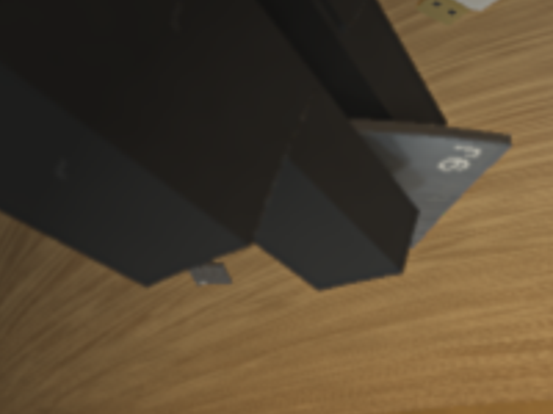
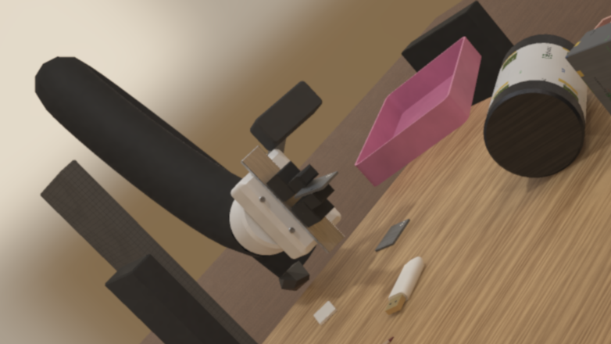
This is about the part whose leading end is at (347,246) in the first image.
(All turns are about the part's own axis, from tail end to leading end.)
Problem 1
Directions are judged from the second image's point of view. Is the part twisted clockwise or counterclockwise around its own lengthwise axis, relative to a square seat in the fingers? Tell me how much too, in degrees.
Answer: clockwise, 19.3 deg

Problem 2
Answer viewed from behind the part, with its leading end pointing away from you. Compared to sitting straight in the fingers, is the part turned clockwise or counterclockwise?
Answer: counterclockwise

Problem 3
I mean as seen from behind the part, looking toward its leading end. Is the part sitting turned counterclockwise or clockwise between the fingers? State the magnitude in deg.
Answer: counterclockwise, 19.3 deg

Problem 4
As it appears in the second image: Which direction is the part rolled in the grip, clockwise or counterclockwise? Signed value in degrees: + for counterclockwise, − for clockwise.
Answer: -19.3

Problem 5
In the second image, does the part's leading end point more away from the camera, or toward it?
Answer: toward
